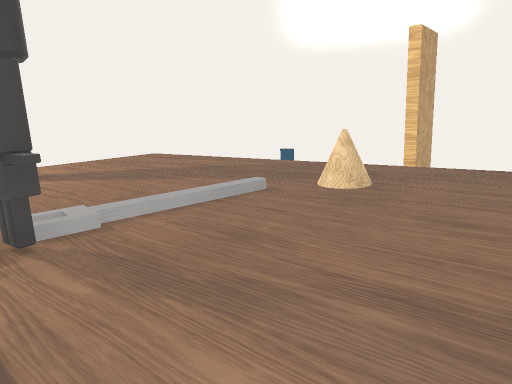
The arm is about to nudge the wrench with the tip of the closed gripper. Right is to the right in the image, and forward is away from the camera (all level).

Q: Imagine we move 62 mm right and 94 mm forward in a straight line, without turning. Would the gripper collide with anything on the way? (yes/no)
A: yes
